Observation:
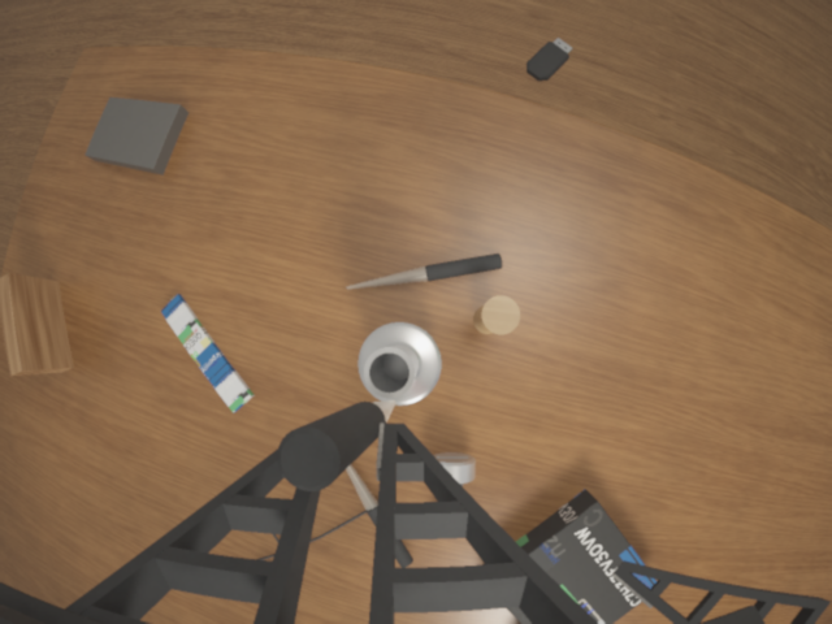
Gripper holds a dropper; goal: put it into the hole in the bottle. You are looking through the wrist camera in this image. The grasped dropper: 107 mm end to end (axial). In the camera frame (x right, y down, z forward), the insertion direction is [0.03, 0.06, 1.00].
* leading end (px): (393,402)
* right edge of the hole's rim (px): (409,373)
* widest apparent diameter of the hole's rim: 40 px
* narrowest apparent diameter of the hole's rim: 40 px
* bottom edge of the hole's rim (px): (389,392)
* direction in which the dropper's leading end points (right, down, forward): [0.08, 0.11, 0.99]
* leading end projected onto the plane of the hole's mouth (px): (393,402)
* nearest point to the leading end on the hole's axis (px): (389,372)

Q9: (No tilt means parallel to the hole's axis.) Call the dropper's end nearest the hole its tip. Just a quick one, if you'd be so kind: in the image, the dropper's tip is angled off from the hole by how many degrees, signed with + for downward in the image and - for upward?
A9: +2.8°

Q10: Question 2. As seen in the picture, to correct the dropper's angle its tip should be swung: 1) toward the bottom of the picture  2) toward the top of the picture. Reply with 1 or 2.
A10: 2

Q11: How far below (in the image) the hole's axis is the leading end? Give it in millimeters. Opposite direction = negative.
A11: +11.8

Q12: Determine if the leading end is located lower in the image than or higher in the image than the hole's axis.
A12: lower

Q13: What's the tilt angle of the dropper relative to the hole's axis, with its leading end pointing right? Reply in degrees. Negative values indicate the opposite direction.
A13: +3.0

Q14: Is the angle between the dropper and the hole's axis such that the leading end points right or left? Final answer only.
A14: right
